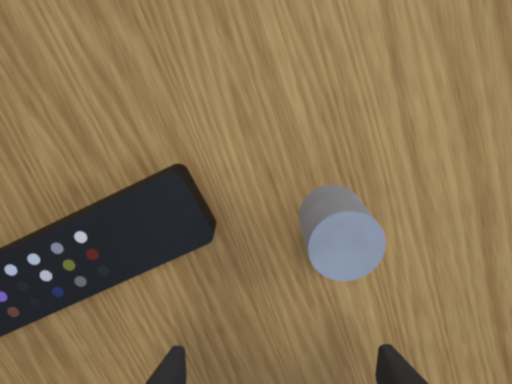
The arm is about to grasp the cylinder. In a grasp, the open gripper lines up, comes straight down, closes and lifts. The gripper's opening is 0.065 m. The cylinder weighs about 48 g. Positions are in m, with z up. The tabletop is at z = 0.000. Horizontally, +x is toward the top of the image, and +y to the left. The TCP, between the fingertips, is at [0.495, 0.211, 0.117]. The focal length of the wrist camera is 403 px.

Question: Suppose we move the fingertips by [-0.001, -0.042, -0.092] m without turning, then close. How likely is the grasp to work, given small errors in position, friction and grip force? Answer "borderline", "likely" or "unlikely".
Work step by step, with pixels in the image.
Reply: Open fingertips: [286, 244] and [402, 244]
Their height above the table: 0.024 m
Way in: clear.
The fingers overlap it by 0.019 m from their tips.
Width at the pads: 0.039 m
Once gripped, the pads press on it about 5° from head-on.
Weight: about 48 g
Center of mass: [338, 229], 0.008 m horizontally from the middle of where it's gripped
The pads can hold that.
Answer: likely

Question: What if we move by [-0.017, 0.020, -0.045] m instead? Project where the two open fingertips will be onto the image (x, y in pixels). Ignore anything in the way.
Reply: [159, 321] and [301, 320]

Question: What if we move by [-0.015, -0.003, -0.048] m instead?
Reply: [209, 315] and [349, 314]

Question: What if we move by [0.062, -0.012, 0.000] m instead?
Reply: [215, 190] and [437, 189]

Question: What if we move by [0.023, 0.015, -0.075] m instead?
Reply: [176, 217] and [307, 217]

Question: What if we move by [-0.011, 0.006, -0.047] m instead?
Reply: [190, 308] and [332, 307]

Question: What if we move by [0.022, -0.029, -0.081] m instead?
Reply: [263, 214] and [389, 213]

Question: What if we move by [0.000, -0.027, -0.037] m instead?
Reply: [263, 299] and [415, 299]
